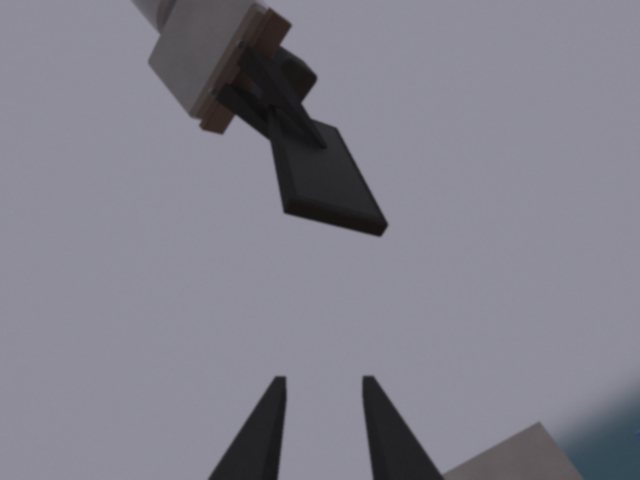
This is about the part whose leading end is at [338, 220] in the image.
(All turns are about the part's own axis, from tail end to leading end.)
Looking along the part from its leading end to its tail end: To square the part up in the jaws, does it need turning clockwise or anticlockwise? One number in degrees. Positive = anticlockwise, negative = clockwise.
-15
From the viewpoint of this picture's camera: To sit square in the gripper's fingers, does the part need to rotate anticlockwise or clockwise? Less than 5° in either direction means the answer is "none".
Clockwise
